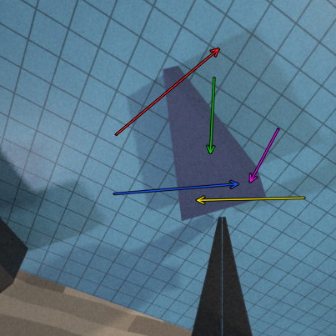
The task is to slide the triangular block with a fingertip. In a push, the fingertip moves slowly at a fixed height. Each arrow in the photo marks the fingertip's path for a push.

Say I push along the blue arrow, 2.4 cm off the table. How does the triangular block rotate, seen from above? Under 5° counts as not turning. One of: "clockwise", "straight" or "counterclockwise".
counterclockwise
